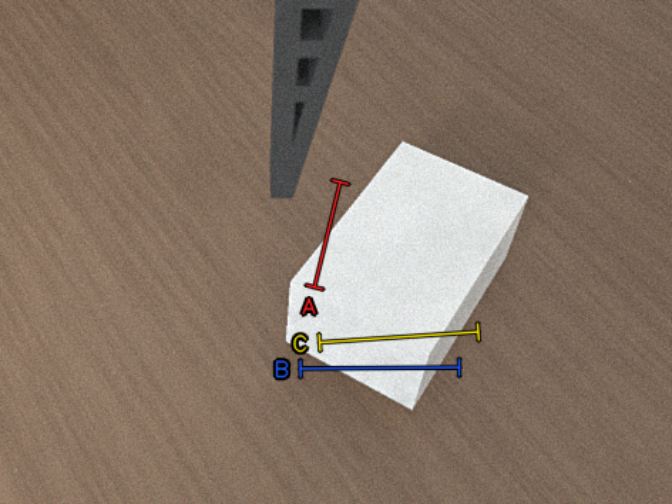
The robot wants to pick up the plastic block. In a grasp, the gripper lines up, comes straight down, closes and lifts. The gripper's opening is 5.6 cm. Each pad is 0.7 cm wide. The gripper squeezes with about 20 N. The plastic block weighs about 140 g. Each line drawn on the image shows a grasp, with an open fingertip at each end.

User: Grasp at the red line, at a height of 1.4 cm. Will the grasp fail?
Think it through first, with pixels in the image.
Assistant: Open fingertips: [314, 287] and [340, 182]
Way in: a finger hits the plastic block at [326, 258].
Answer: Yes.
